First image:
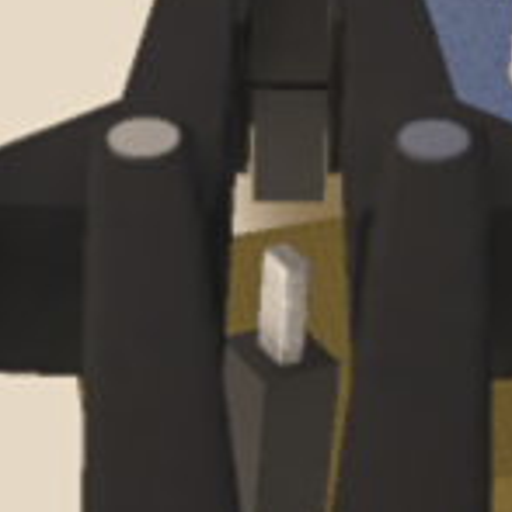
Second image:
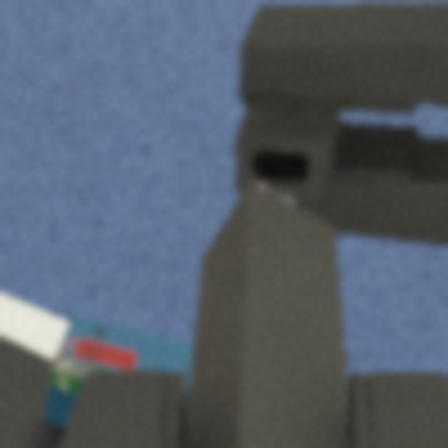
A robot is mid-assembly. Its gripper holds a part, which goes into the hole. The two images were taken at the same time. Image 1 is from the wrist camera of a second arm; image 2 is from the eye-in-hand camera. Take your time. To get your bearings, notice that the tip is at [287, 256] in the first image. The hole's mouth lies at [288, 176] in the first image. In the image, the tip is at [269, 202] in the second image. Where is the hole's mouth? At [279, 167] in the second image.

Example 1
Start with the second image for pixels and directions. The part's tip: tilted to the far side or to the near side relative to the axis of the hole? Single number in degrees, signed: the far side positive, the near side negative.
5
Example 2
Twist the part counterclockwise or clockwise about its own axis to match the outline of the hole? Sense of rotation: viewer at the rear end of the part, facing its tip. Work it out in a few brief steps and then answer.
Across its tip, its midline runs from [246, 189] to [292, 215]
Matched to the hole, that would run from [242, 202] to [296, 203]
So it's rolled about 30° clockwise
So: counterclockwise
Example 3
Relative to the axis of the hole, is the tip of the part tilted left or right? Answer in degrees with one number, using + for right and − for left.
-5
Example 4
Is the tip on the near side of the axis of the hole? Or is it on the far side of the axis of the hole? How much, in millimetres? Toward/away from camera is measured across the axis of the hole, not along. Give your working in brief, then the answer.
The second image: tip at [269, 202], hole at [279, 167]
The first image: tip at [287, 256], hole at [288, 176]
Let g be the gap along the axis, d the offset away from the second image's camera, and s the offset to the right in the second image
s ≈ 0.0 mm
In the second image it looks 3.6 mm out along the axis: 0.38 g + 0.93 d = 3.6
In the first image it looks 8.0 mm out along the axis: 0.84 g - 0.14 d + 0.53 s = 8.0
Solving: g = 9.5 mm, d = 0.0 mm
So: 0.0 mm
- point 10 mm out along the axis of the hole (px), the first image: [288, 260]
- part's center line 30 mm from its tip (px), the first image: [269, 490]
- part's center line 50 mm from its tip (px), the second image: [266, 427]
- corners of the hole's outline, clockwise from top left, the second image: [252, 152], [307, 155], [306, 183], [252, 180]
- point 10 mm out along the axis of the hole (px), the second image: [268, 205]
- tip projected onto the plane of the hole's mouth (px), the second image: [279, 167]
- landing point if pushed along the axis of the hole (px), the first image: [287, 176]
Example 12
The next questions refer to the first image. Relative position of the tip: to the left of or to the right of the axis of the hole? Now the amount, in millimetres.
left, 0.1 mm
